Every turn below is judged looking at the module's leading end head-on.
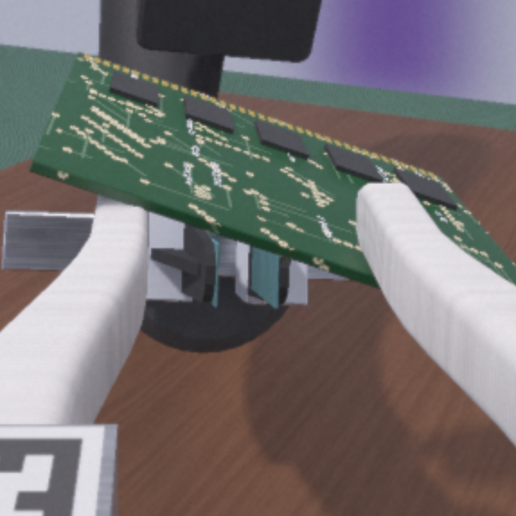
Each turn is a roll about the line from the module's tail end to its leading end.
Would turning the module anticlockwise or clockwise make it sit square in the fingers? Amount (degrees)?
Clockwise, 19°
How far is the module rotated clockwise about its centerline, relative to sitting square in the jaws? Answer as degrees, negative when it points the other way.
-19
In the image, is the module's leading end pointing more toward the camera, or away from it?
Away
